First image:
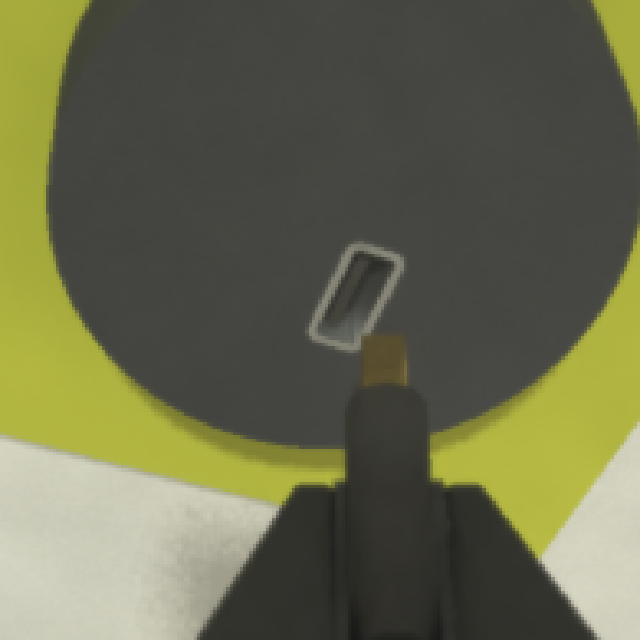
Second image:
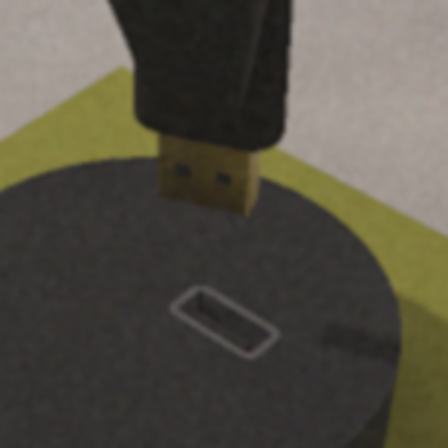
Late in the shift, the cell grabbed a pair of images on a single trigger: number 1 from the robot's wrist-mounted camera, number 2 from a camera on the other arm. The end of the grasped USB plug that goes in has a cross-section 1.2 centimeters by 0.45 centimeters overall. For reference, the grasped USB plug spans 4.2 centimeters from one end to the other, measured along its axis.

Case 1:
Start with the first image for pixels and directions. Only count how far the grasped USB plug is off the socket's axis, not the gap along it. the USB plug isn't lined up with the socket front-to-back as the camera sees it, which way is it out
forward, toward the camera
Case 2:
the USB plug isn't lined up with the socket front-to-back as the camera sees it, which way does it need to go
back, away from the camera
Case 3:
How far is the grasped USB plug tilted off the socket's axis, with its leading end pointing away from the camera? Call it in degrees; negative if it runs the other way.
1
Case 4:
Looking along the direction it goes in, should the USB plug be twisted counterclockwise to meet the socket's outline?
No.
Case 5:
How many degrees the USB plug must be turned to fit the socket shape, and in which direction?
22° clockwise
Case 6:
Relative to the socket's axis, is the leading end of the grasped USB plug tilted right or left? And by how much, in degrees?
Right, 3°
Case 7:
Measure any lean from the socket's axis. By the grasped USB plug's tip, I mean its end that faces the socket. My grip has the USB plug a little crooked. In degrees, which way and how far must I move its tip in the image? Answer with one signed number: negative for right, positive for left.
3°
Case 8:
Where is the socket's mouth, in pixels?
[355, 298]
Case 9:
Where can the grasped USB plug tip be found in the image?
[381, 378]
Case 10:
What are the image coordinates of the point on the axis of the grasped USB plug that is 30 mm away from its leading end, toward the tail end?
[389, 584]
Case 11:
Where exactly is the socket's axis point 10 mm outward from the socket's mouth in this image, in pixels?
[361, 352]
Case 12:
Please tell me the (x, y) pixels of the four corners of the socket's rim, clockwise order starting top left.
[355, 248], [397, 261], [354, 345], [314, 333]
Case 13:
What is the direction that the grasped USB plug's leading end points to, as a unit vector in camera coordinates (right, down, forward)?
[0.00, -0.72, 0.69]
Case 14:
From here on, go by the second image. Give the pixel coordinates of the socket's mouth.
[224, 321]
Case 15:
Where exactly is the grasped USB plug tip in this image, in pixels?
[207, 196]
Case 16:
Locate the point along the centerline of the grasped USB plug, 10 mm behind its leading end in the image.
[208, 136]
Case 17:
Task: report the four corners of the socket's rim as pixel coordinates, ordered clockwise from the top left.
[175, 308], [200, 289], [274, 333], [249, 354]
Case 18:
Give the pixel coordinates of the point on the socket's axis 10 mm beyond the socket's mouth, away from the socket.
[228, 265]
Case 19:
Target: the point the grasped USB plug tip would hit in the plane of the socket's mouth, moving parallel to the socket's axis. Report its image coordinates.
[201, 307]
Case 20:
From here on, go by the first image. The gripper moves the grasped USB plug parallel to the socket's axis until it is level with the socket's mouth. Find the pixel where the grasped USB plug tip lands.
[367, 271]
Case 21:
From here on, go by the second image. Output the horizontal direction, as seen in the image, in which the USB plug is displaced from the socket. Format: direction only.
left
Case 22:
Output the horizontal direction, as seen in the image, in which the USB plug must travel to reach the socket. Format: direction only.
right
